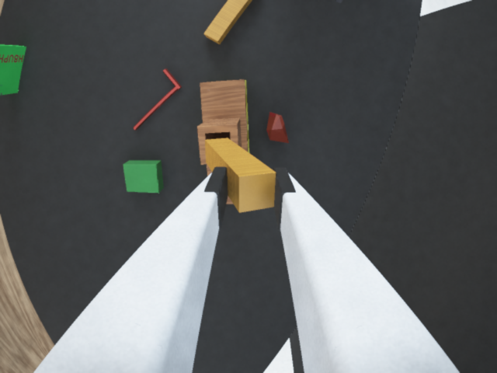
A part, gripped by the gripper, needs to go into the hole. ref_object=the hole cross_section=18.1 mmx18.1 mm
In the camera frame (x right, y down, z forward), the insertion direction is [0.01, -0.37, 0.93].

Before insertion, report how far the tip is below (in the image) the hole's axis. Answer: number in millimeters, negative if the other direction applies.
3.0
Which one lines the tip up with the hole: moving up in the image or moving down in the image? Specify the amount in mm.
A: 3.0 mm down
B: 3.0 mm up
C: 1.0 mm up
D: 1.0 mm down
B
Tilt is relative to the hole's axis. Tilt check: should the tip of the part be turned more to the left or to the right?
right
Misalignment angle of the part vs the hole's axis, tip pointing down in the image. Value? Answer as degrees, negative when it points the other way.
-1
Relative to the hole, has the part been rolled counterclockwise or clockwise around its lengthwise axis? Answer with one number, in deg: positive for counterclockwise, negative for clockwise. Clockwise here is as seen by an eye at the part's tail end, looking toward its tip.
-3
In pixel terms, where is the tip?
(216, 150)
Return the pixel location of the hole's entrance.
(218, 144)
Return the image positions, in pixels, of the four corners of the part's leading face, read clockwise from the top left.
(204, 139), (227, 138), (228, 160), (205, 162)
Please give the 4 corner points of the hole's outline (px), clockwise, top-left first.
(205, 133), (230, 131), (231, 156), (207, 157)
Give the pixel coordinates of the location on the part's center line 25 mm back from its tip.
(225, 159)
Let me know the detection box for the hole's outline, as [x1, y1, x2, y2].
[205, 131, 231, 157]
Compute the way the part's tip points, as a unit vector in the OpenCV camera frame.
[-0.34, -0.37, 0.86]
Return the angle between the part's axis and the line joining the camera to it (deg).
19°
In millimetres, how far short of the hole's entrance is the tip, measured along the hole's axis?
Can't tell exactly when looking along the axis: roughly 0 to 18 mm. A look from the side would settle it.
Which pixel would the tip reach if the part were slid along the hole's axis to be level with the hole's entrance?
(217, 148)
